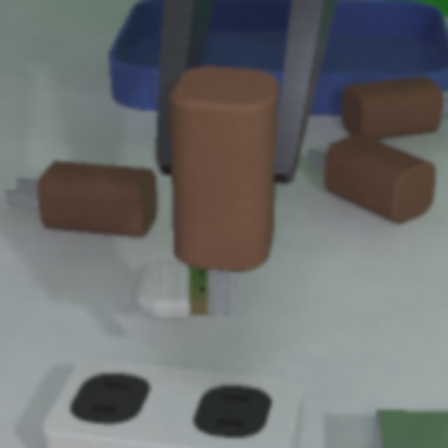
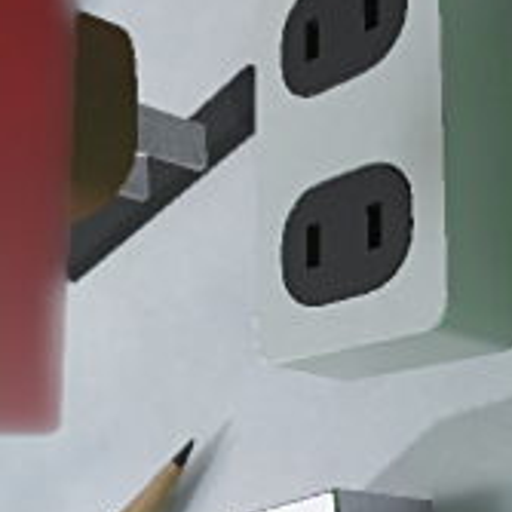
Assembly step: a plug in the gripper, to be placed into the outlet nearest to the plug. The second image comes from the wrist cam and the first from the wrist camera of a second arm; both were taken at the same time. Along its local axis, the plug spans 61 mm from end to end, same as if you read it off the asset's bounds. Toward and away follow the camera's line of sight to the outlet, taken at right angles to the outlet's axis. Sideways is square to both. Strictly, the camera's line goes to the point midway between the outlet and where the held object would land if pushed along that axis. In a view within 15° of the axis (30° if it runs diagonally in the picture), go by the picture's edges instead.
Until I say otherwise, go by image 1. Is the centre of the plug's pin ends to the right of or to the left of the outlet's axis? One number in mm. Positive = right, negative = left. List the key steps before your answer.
Tip at (223, 302), outlet at (232, 410)
Gap along the axis ≈ 36.8 mm
Pushed straight in, it lands at (225, 409)
Its miss has a component of 7.0 px left
Scale that way ≈ 3.36 px/mm
Offset = 7.0 / 3.36 = 2.1 mm
So: -2.1
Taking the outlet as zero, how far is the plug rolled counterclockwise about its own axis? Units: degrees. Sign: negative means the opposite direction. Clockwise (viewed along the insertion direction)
2
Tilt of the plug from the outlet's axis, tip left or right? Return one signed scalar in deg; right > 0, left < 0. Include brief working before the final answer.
Tip at (223, 302)
50 mm back along its center line: (225, 129)
If it were straight, that would be at (220, 128)
The difference has a component of 4.3 px right
At about 4.01 px/mm, that's 4.3 / 4.01 = 1.1 mm
Its rear end leans asin(1.1 / 50) = 1° that way, so its tip points left
So: -1
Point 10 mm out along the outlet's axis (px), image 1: (232, 382)
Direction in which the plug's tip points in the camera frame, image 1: [-0.03, 0.80, 0.60]
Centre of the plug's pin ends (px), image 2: (174, 165)
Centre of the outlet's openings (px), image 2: (343, 235)
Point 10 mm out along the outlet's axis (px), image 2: (301, 221)
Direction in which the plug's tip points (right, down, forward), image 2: [0.82, 0.10, 0.56]
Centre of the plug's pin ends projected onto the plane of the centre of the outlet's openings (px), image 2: (343, 223)
